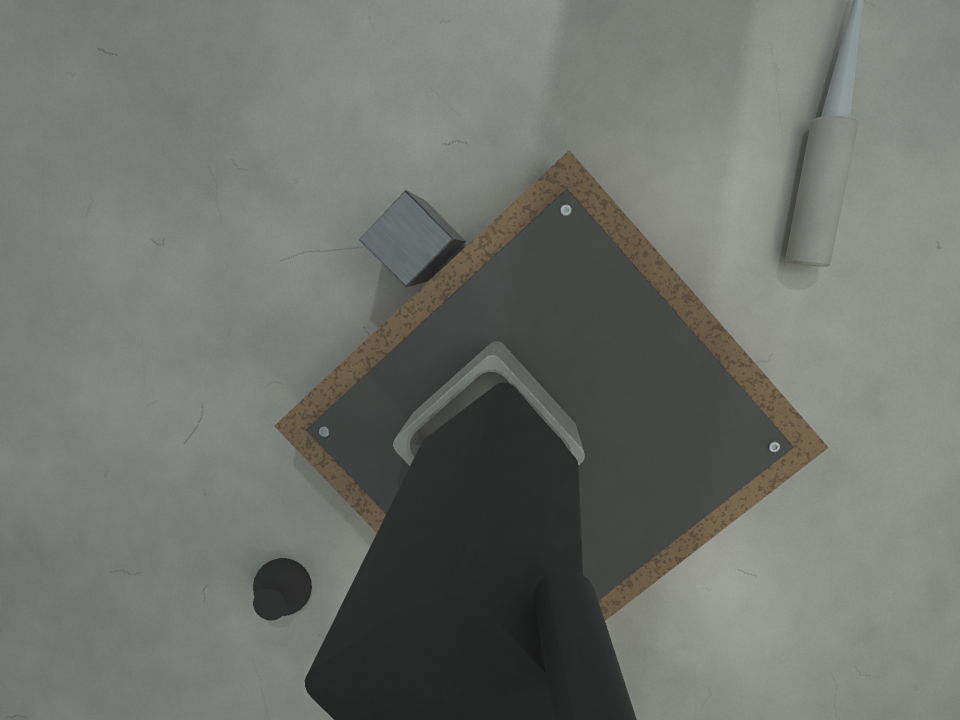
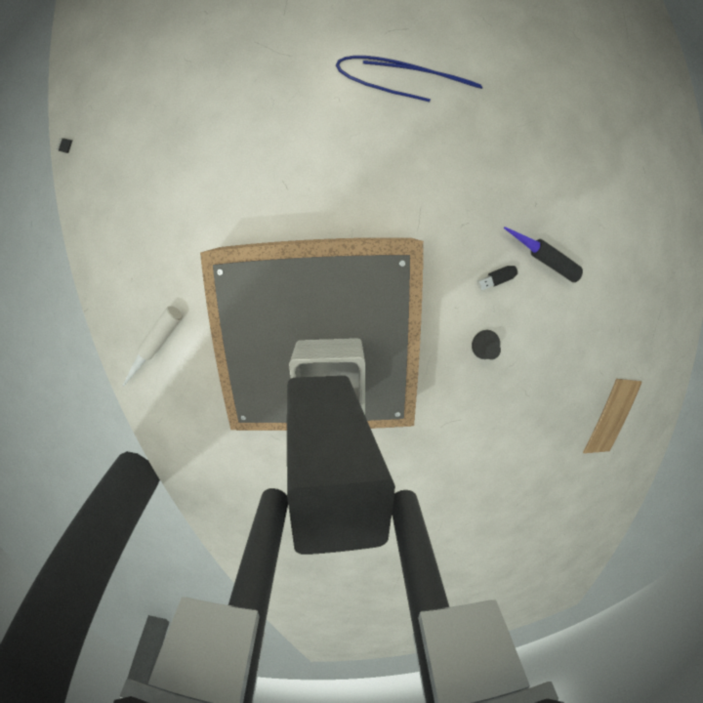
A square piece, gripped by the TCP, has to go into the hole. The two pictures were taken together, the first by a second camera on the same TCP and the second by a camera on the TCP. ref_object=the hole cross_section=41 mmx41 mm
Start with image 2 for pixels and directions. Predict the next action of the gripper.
Swing the square piece's tail end 7° to the left and 5° away from the viewer, pivoting on its tip. Turn it 3° anticlockwise, as seen from its tail end. Move the square piece 5.0 mm to the right. Then slide it straight in.
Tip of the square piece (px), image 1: [498, 456]
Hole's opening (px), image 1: [488, 450]
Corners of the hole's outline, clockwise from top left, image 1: [401, 444], [492, 364], [575, 456], [484, 532]
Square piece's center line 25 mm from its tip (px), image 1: [489, 497]
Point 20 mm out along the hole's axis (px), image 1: [484, 470]
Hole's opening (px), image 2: [328, 392]
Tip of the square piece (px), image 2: [319, 404]
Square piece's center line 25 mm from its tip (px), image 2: [323, 425]
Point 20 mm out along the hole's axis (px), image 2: [327, 409]
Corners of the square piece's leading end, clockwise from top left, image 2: [286, 377], [350, 375], [349, 429], [290, 432]
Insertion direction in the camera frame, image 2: [-0.02, -0.38, 0.93]
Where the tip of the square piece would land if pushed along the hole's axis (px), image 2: [320, 392]
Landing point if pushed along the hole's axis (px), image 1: [500, 442]
